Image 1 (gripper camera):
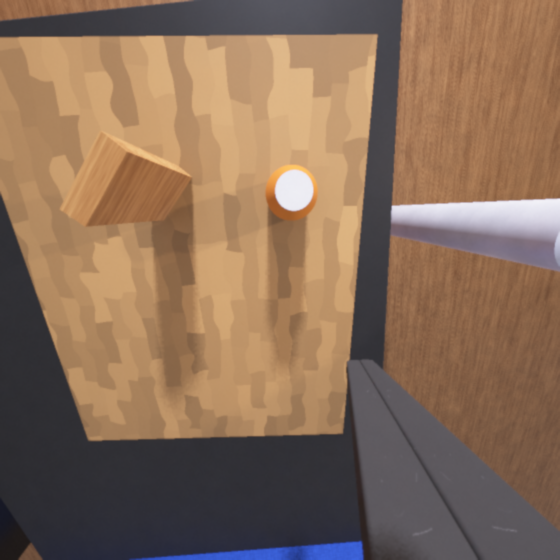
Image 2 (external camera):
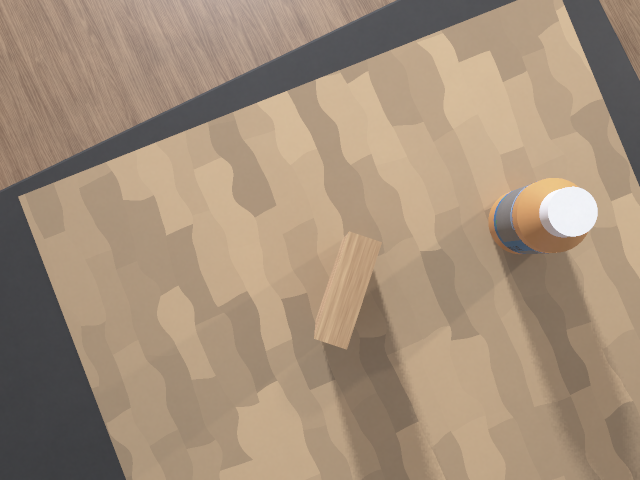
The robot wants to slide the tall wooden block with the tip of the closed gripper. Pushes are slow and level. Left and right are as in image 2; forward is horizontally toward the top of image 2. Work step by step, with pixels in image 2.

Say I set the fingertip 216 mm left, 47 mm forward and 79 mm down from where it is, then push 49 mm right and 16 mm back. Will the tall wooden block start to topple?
Center of mass: (344, 286)
Path: (280, 250) to (369, 280)
The push is 109 mm up, and the edge of the base is 10 mm past the center of mass.
Tipping takes table friction over about 0.1, and most tables have more.
Answer: Yes.
